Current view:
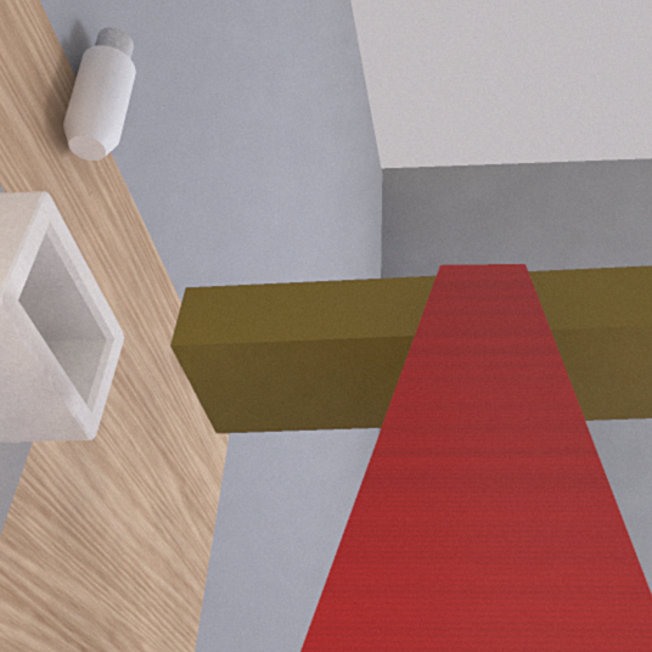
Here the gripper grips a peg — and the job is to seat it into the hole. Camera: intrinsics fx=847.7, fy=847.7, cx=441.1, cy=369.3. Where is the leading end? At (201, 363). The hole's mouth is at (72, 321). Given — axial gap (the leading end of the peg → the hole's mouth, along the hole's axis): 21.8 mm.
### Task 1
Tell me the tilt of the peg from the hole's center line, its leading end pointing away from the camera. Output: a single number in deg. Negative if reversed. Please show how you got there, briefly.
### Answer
If it were straight, the peg would be seen about 72° from end-on
It's seen about 70° from end-on
Its back end leans 72 - 70 = 2° closer to the camera, so its leading end points farther from the camera
So: 2

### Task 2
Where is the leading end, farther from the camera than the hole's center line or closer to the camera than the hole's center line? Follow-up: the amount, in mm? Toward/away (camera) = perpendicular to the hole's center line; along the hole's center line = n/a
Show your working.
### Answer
Leading end at (201, 363), hole at (72, 321)
Gap along the axis ≈ 21.8 mm
Pushed straight in, it lands at (80, 367)
Its miss has a component of 5.8 px farther from the camera
Scale that way ≈ 2.63 px/mm
Offset = 5.8 / 2.63 = 2.2 mm
So: 2.2 mm farther

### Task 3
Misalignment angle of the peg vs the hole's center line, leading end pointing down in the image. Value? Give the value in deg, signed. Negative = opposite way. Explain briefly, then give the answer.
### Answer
Leading end at (201, 363)
50 mm back along its center line: (484, 352)
If it were straight, that would be at (485, 355)
The difference has a component of 3.5 px up in the image
At about 5.76 px/mm, that's 3.5 / 5.76 = 0.6 mm
Its back end leans asin(0.6 / 50) = 1° that way, so its leading end points down in the image
So: 1
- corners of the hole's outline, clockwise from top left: (50, 229), (111, 339), (91, 405), (22, 299)
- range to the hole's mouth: 16.1 cm
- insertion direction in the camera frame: [-1.00, 0.03, 0.03]
